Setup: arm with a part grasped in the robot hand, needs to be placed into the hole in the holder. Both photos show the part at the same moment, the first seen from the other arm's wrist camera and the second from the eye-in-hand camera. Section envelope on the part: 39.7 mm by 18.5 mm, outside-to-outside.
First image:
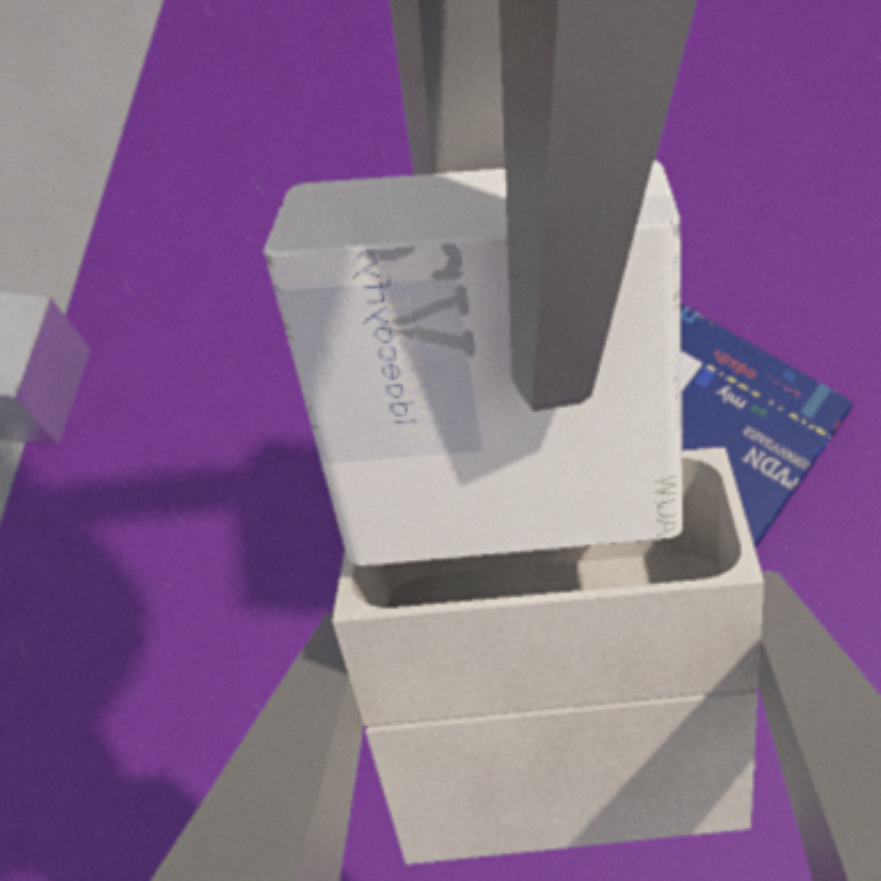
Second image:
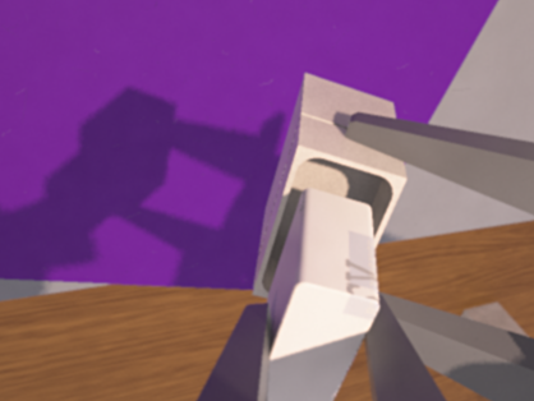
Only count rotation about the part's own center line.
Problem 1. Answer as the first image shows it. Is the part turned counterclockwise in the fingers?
No

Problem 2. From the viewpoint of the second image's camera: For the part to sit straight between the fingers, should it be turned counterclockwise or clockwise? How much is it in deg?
Counterclockwise, 21 degrees
